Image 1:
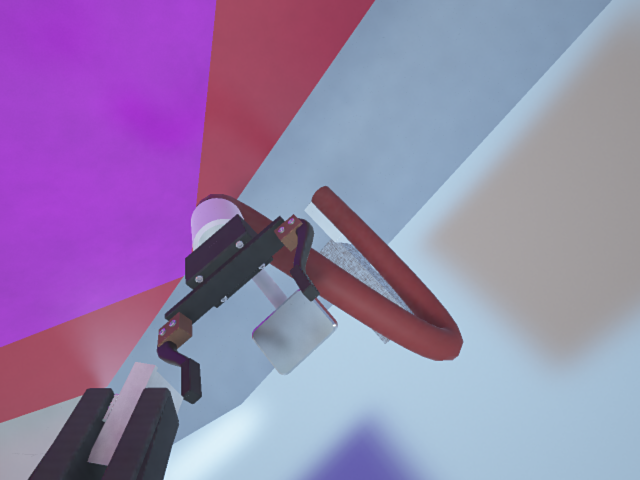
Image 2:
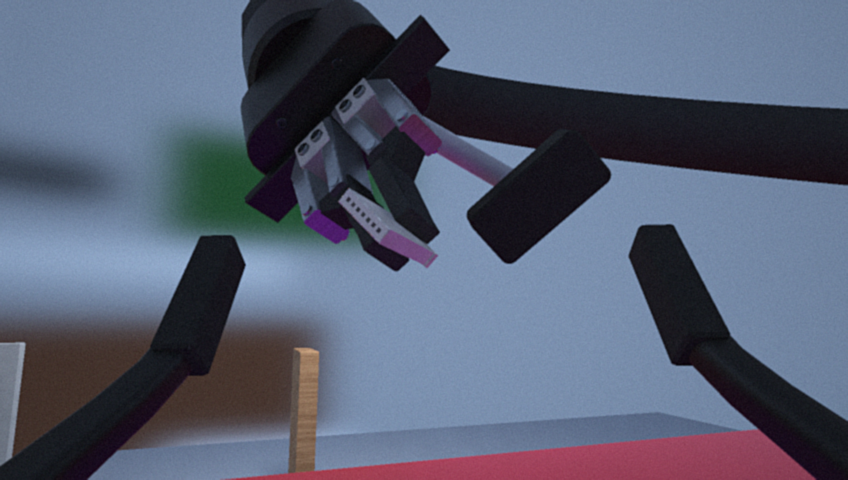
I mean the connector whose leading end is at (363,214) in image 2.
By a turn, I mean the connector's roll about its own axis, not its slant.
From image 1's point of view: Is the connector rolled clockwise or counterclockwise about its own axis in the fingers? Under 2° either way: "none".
Clockwise
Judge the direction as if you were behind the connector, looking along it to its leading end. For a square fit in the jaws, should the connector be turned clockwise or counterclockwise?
Counterclockwise
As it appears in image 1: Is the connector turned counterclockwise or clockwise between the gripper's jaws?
Clockwise
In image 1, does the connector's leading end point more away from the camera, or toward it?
Away
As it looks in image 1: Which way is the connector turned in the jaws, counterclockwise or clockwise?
Clockwise
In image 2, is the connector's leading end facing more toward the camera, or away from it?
Toward
